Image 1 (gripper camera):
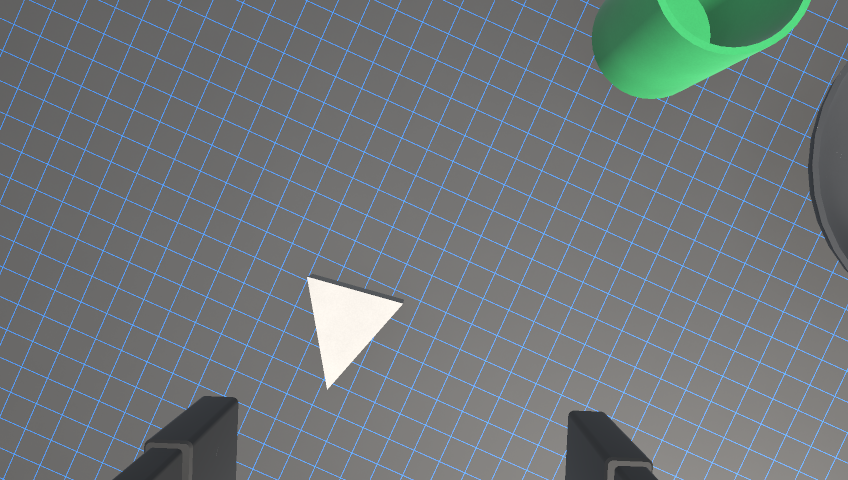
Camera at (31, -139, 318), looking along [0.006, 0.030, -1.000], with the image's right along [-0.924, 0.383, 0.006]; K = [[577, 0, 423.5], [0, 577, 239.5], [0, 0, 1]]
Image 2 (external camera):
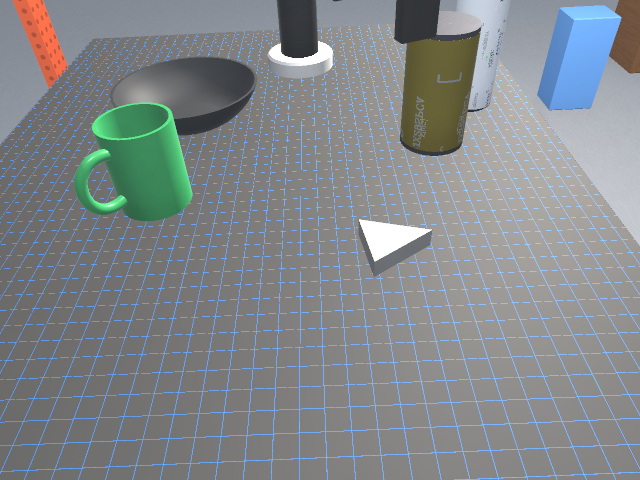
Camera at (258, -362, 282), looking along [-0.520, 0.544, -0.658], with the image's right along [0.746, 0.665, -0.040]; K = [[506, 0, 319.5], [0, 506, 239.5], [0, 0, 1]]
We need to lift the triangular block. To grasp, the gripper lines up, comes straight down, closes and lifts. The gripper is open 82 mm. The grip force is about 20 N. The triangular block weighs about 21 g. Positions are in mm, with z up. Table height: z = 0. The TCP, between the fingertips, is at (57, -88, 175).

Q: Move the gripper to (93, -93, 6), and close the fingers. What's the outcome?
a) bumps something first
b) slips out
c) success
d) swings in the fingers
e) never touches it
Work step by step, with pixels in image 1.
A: Open fingertips: (271, 341) and (422, 347)
Their height above the table: 6 mm
Way in: clear.
The fingers overlap it by 10 mm from their tips.
Width at the pads: 32 mm
Once gripped, the pads press on it about 25° from head-on.
Weight: about 21 g
Center of mass: (347, 320), 12 mm horizontally from the middle of where it's gripped
The pads can hold that.
Answer: c
